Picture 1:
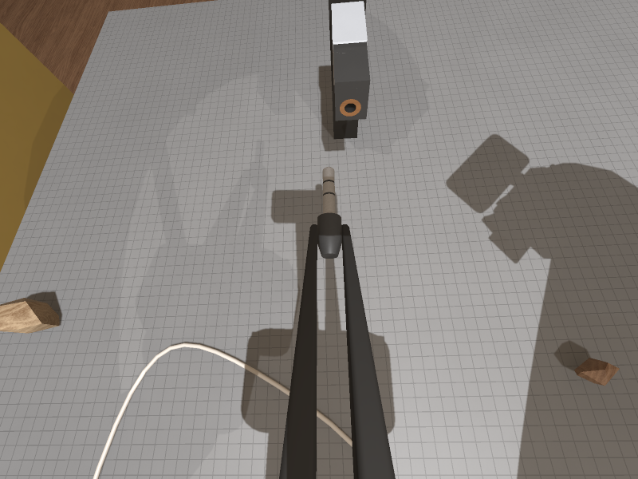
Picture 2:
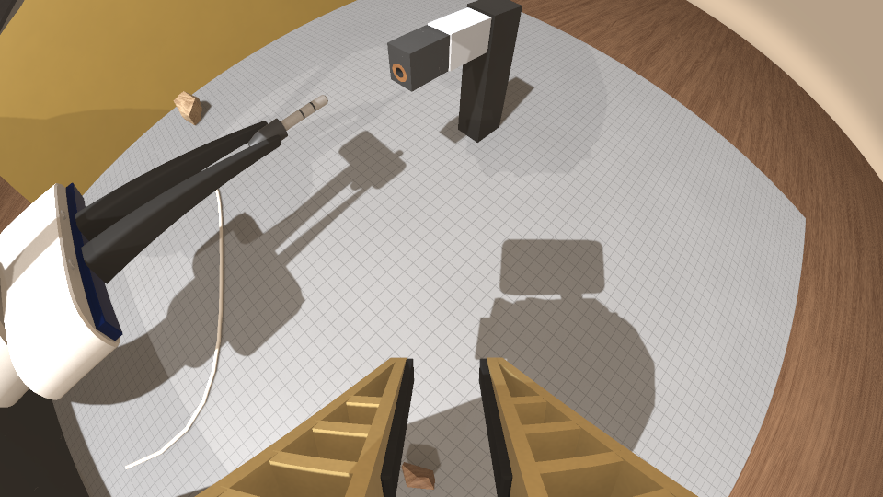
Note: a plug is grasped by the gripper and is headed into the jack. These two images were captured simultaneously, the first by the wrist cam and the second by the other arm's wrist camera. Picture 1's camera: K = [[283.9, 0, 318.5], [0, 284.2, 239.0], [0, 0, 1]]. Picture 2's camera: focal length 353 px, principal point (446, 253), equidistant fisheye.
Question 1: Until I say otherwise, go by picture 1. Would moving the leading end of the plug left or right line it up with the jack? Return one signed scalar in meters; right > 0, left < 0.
0.0137
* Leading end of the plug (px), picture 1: (328, 169)
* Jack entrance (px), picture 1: (350, 107)
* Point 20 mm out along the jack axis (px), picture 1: (351, 134)
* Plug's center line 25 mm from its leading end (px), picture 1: (329, 209)
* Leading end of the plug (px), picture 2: (326, 98)
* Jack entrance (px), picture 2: (399, 72)
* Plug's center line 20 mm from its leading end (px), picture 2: (296, 117)
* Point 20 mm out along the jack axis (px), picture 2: (372, 87)
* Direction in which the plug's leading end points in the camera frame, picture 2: [0.70, -0.64, 0.33]
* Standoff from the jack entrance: 0.0433 m
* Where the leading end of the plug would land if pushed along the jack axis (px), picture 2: (384, 64)
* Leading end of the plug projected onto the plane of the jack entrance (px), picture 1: (327, 109)
